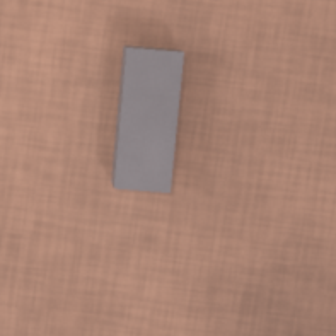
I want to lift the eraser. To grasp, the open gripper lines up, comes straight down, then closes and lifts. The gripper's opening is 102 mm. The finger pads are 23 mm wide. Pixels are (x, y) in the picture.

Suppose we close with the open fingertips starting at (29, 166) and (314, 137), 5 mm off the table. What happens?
It's held firmly, and lifts cleanly.
